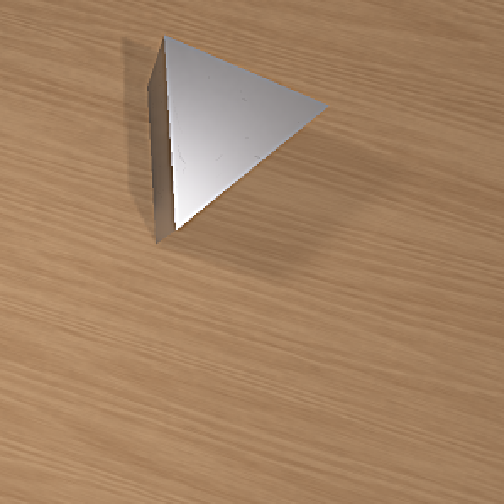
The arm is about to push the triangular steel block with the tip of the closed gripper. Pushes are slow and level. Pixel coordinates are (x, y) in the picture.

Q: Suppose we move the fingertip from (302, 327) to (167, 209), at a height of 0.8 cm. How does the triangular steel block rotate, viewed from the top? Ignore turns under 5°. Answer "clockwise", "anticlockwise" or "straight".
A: clockwise
